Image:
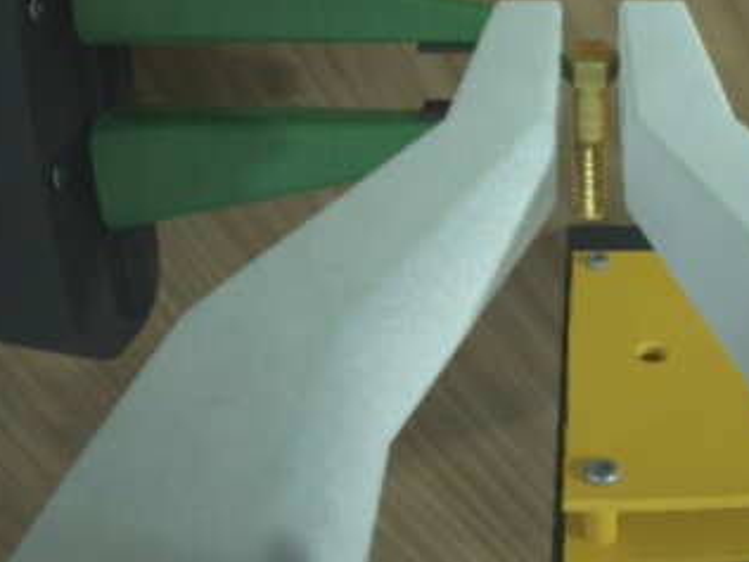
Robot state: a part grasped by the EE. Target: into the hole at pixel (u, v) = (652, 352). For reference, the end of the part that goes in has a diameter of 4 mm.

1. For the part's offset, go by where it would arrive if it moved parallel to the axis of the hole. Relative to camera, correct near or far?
Far
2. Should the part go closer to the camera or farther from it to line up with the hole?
Farther
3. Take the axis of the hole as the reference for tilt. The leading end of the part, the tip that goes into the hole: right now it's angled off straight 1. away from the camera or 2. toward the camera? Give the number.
1
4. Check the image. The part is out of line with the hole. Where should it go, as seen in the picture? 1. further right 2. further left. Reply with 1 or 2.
1
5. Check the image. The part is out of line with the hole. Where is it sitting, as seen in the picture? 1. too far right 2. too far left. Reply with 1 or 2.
2
